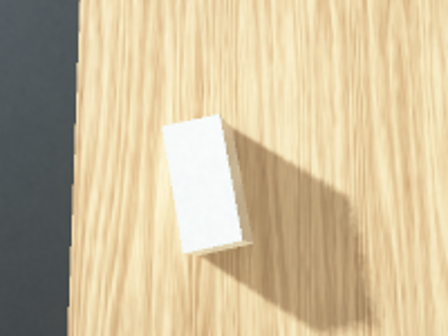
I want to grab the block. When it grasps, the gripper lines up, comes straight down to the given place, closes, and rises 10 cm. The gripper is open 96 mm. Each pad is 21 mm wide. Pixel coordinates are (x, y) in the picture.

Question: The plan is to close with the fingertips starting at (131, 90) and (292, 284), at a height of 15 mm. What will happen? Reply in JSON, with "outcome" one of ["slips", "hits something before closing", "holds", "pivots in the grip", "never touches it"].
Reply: {"outcome": "holds"}
